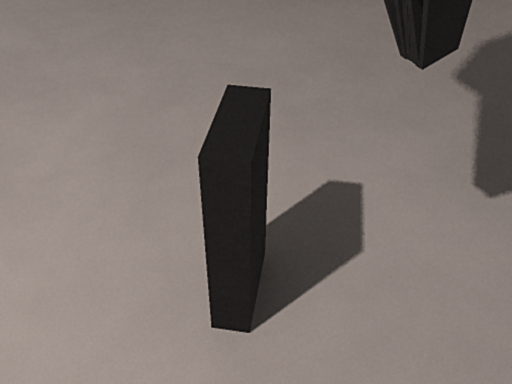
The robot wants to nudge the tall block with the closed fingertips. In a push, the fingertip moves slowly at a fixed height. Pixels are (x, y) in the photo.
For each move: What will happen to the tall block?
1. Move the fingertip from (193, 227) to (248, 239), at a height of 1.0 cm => It slides, and turns clockwise by about 15° (seen from above).
